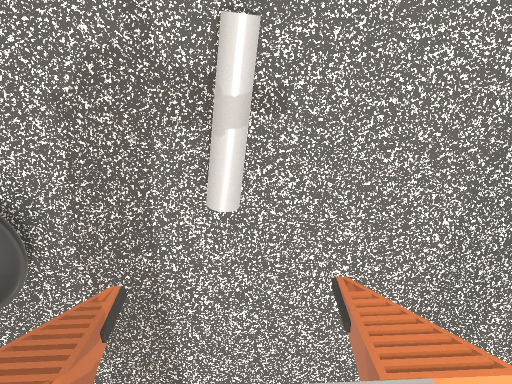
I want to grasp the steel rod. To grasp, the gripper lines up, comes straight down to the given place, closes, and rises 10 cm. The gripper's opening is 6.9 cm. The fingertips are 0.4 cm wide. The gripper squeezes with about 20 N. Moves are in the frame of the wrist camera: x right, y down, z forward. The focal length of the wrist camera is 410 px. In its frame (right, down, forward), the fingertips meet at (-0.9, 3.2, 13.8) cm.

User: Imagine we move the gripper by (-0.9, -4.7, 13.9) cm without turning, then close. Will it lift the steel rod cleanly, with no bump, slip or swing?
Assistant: No

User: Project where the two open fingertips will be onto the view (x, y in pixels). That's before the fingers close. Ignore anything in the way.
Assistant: (178, 171) and (280, 167)

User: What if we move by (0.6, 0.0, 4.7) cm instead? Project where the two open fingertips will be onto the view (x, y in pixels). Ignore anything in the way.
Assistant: (172, 265) and (325, 259)

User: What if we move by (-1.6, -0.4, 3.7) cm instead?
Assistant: (115, 261) and (277, 254)

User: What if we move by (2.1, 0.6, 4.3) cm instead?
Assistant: (205, 281) and (361, 274)

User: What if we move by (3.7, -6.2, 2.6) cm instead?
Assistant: (238, 120) and (411, 113)

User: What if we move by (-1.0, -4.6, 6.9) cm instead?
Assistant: (149, 167) and (285, 161)

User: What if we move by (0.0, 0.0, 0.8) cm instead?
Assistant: (133, 285) and (327, 277)

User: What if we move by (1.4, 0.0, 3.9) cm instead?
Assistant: (188, 268) and (348, 262)
